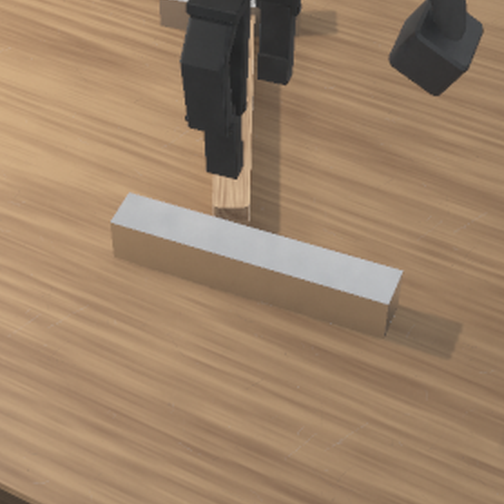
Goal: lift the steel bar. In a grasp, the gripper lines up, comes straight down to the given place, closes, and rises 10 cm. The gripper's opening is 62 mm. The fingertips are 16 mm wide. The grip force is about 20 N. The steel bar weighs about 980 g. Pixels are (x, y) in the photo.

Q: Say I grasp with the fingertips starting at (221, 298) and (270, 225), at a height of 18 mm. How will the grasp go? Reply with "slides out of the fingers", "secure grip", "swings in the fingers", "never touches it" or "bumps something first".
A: secure grip
